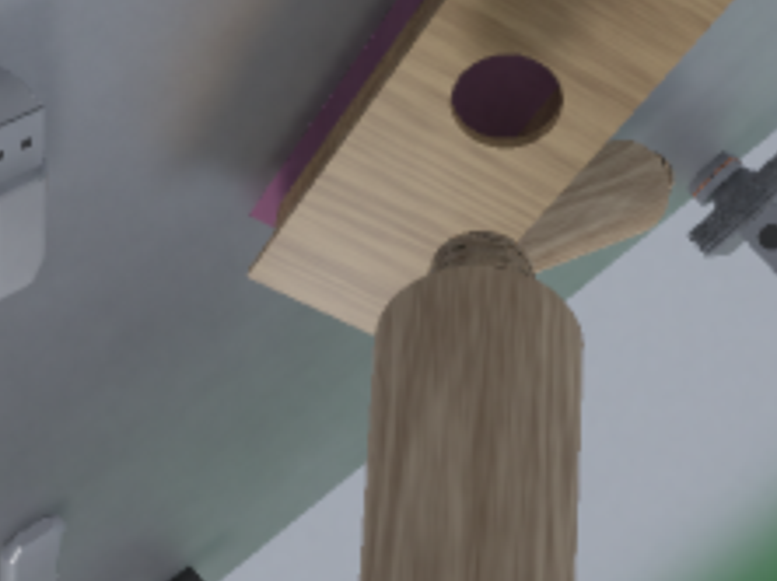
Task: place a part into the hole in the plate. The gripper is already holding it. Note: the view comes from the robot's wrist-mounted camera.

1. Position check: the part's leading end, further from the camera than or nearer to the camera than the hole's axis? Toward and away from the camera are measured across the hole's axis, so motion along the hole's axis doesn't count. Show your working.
Tip at (482, 271), hole at (506, 102)
Gap along the axis ≈ 24.0 mm
Pushed straight in, it lands at (482, 172)
Its miss has a component of 69.3 px further from the camera
Scale that way ≈ 5.21 px/mm
Offset = 69.3 / 5.21 = 13.3 mm
=> Further
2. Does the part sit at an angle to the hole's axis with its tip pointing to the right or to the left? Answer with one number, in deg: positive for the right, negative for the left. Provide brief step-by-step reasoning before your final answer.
Tip at (482, 271)
50 mm back along its center line: (469, 531)
If it were straight, that would be at (481, 551)
The difference has a component of 10.9 px to the left
At about 8.5 px/mm, that's 10.9 / 8.5 = 1.3 mm
Its tail end leans asin(1.3 / 50) = 1° that way, so its tip points to the right
=> +1
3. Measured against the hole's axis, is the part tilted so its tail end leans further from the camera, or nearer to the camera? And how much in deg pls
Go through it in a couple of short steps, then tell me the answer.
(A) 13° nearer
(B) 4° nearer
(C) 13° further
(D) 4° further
Tip at (482, 271)
50 mm back along its center line: (469, 531)
If it were straight, that would be at (481, 551)
The difference has a component of 19.3 px nearer to the camera
At about 5.11 px/mm, that's 19.3 / 5.11 = 3.8 mm
Its tail end leans asin(3.8 / 50) = 4° that way, so its tip points further from the camera
=> B
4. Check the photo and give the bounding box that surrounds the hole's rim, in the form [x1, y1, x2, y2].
[450, 54, 563, 148]
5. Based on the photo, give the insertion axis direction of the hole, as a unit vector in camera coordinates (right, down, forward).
[0.04, -0.69, 0.72]
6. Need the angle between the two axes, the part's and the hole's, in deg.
5°
